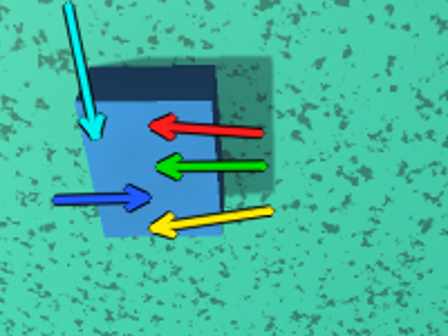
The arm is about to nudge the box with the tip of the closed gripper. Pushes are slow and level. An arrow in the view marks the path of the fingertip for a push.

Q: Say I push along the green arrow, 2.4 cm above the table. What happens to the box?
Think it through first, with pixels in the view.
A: The push goes from (263, 165) to (160, 166).
In the view, it goes mostly left.
The center of mass is at (158, 154). Projected to the push's height, it's at (155, 166).
The push's line passes through the center of mass.
Pushing left, through the center of mass, slides it with almost no turn.
Answer: It slides along with almost no turn.
